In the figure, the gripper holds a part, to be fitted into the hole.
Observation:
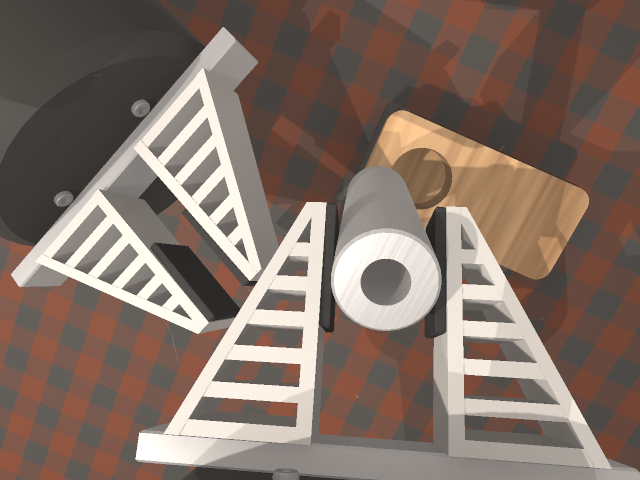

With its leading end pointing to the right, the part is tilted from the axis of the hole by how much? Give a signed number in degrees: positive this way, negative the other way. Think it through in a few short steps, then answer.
Leading end at (377, 196)
50 mm back along its center line: (381, 236)
If it were straight, that would be at (380, 221)
The difference has a component of 1.0 px to the right
At about 4.01 px/mm, that's 1.0 / 4.01 = 0.2 mm
Its tail end leans asin(0.2 / 50) = 0° that way
So: 0
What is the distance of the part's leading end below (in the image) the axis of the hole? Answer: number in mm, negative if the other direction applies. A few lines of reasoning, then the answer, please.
Leading end at (377, 196), hole at (420, 179)
Gap along the axis ≈ 2.1 mm
Pushed straight in, it lands at (377, 195)
Its miss has a component of 16.9 px toward the bottom of the picture
Scale that way ≈ 2.85 px/mm
Offset = 16.9 / 2.85 = 5.9 mm
So: 5.9
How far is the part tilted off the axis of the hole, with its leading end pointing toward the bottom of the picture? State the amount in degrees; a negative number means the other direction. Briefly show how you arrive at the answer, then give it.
Leading end at (377, 196)
50 mm back along its center line: (381, 236)
If it were straight, that would be at (380, 221)
The difference has a component of 15.4 px toward the bottom of the picture
At about 3.91 px/mm, that's 15.4 / 3.91 = 3.9 mm
Its tail end leans asin(3.9 / 50) = 4° that way, so its leading end points toward the top of the picture
So: -4
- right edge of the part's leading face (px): (407, 196)
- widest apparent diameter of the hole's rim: 63 px
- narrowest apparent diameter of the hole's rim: 61 px
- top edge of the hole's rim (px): (422, 147)
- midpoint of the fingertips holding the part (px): (383, 215)
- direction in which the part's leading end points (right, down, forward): [0.09, -0.29, 0.95]
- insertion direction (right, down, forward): [0.10, -0.21, 0.97]
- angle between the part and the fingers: 58°
